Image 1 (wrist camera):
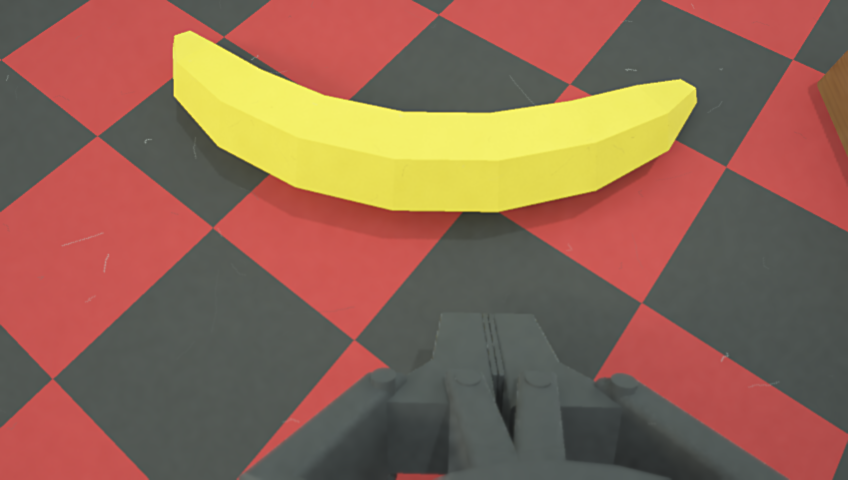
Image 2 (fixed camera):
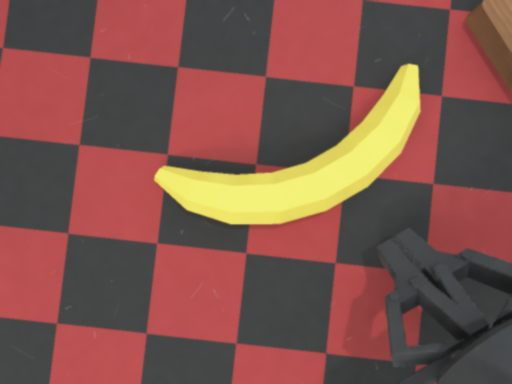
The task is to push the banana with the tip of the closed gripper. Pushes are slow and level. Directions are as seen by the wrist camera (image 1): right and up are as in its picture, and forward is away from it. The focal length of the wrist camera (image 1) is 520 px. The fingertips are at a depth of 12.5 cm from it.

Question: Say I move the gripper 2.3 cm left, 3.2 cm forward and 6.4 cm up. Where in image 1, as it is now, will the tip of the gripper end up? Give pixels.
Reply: (395, 107)

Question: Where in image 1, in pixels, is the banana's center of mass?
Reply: (408, 135)

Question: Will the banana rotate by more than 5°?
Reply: No
